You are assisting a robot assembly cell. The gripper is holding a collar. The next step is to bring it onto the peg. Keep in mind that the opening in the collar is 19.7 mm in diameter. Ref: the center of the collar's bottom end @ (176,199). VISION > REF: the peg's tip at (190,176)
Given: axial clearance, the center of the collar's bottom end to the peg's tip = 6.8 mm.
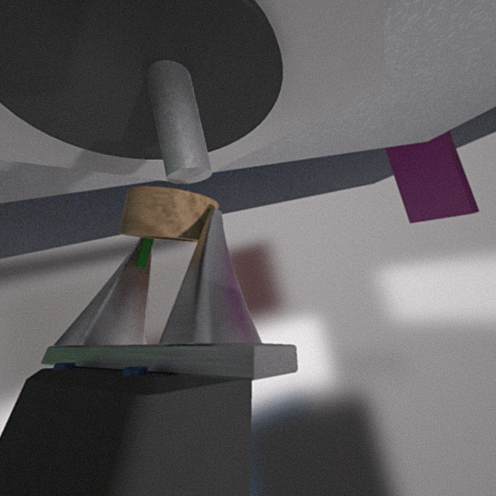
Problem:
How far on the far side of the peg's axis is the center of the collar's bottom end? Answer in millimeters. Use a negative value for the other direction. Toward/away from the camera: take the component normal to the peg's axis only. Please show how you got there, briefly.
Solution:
Leading end at (176,199), peg at (190,176)
Gap along the axis ≈ 6.8 mm
Pushed straight on, it lands at (173,183)
Its miss has a component of 5.4 px further from the camera
Scale that way ≈ 0.81 px/mm
Offset = 5.4 / 0.81 = 6.7 mm
=> 6.7
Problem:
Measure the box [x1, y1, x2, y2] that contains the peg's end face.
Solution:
[166, 167, 212, 183]
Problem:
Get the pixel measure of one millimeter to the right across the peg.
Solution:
2.6
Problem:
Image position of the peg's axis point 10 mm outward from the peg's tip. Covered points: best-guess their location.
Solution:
(195,199)
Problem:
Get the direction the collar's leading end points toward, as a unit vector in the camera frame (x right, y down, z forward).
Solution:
[0.08, -0.98, 0.19]
